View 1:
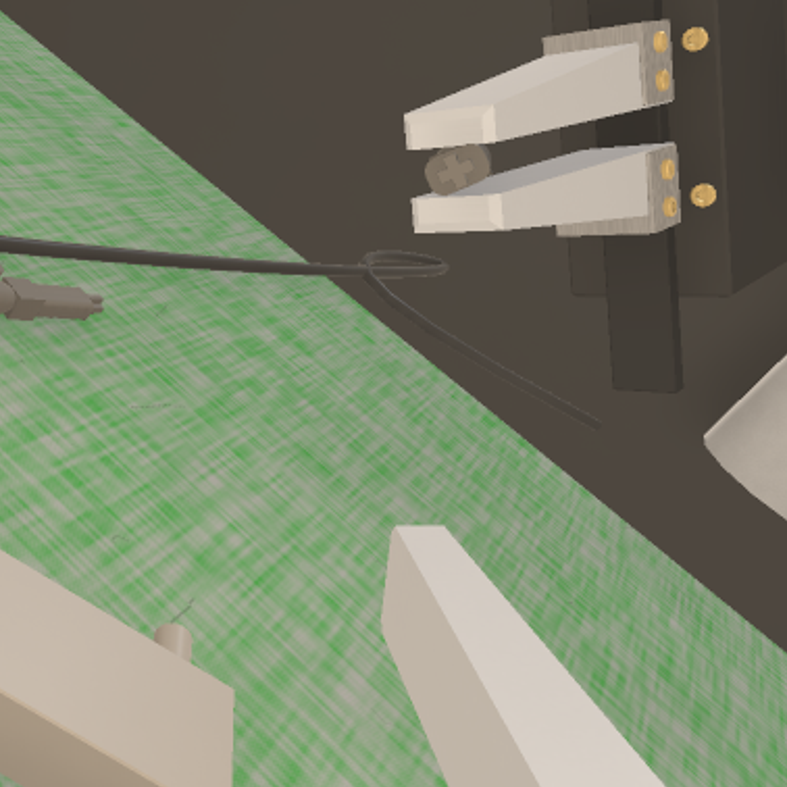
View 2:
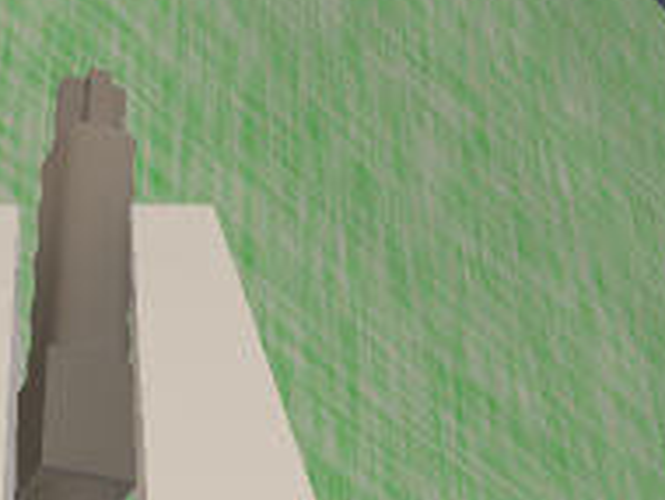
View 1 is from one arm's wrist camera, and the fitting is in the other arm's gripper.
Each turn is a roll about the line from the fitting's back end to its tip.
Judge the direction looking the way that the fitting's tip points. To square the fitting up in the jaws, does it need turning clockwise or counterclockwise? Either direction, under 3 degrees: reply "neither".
counterclockwise

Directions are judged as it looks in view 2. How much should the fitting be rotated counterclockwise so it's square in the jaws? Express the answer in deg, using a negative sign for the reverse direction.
18
